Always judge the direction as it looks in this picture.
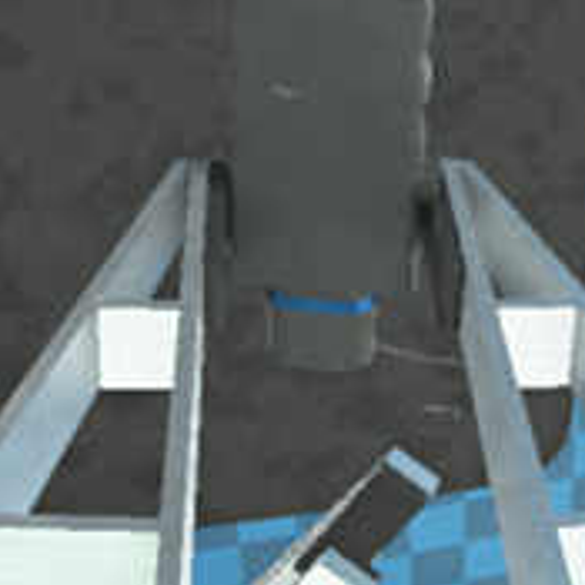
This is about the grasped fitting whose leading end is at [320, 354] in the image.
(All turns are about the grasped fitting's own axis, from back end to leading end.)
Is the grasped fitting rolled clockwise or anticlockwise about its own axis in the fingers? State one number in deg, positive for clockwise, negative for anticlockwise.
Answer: 9
